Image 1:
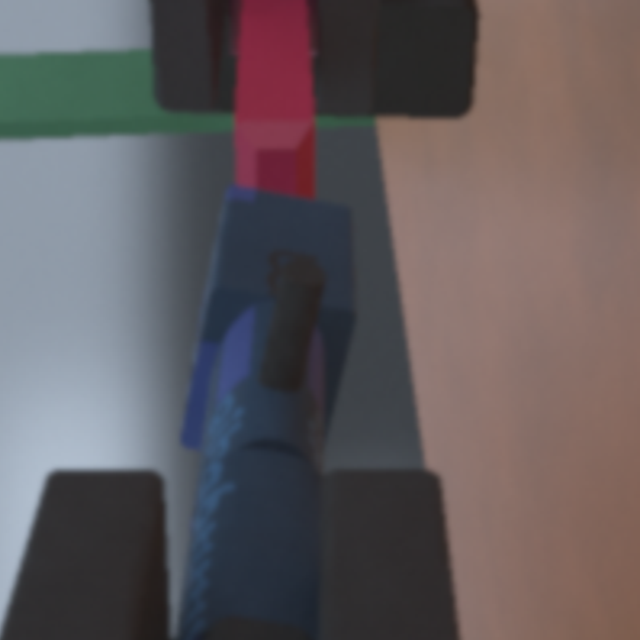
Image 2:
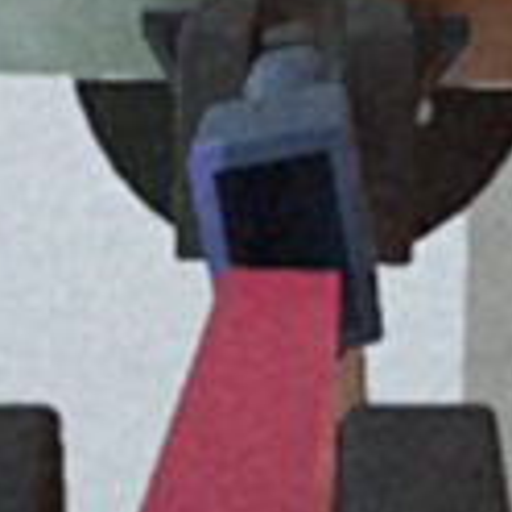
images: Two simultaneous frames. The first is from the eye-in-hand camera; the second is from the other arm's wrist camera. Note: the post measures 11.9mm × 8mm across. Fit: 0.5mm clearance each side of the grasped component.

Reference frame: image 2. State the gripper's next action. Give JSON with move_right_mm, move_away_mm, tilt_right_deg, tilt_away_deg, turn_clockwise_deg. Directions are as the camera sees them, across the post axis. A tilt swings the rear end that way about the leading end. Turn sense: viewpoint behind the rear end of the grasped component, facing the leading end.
{"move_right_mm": 1.1, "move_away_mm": 4.9, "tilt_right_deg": 3, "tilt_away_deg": 0, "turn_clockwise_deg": -12}
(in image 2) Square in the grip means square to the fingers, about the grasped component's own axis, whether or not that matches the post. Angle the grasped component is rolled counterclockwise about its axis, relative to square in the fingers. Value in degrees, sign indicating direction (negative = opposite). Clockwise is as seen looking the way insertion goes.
-12
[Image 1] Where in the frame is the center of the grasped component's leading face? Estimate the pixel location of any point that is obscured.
(274, 266)
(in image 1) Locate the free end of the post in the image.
(275, 184)
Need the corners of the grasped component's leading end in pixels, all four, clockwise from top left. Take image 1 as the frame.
(227, 181), (354, 205), (320, 348), (197, 326)
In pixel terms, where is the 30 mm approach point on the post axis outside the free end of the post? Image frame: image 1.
(276, 390)
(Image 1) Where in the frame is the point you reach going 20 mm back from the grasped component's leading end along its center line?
(264, 413)
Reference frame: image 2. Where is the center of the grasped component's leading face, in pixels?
(286, 248)
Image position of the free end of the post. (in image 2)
(280, 350)
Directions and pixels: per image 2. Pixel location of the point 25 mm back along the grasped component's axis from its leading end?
(293, 164)
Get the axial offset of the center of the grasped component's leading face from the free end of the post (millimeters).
6.4
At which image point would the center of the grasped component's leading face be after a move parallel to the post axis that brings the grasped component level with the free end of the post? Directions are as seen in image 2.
(280, 275)
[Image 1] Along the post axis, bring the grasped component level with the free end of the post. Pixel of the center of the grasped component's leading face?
(274, 229)
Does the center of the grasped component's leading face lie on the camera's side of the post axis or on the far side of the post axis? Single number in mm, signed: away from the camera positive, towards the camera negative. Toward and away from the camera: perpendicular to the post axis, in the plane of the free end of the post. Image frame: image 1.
5.1
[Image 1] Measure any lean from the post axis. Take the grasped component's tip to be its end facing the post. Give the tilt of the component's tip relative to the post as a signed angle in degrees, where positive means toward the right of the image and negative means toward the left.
+3°
